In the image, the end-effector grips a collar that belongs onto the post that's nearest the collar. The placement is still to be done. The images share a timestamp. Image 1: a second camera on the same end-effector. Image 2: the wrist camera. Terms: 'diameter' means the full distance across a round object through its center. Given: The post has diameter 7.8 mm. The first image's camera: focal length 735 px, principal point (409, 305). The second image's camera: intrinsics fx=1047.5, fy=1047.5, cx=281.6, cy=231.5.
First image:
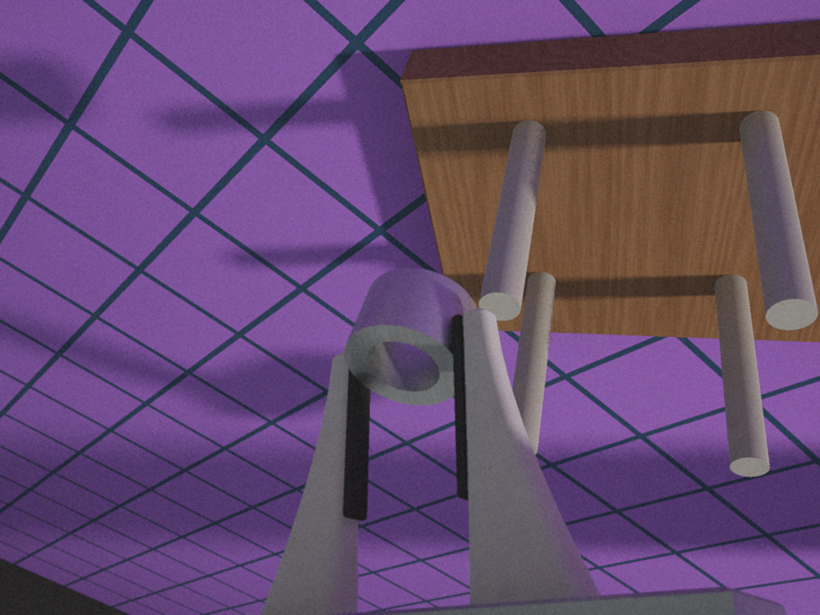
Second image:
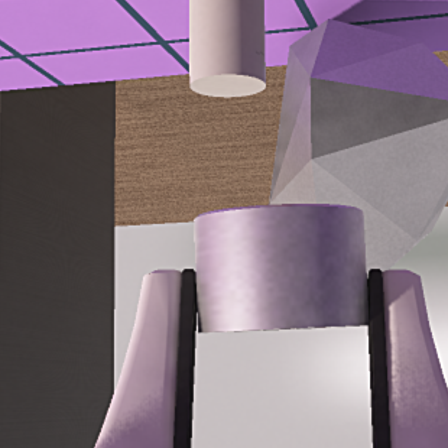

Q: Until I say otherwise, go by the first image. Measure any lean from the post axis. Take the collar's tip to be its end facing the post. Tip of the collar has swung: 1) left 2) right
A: 2
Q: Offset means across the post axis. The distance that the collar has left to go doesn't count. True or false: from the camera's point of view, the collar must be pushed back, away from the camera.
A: True
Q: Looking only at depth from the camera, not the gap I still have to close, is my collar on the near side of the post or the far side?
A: It's on the near side.
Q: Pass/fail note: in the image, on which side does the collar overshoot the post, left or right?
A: Left
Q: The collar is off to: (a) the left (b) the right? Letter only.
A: a
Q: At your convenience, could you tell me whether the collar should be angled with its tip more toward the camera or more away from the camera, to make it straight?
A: Toward
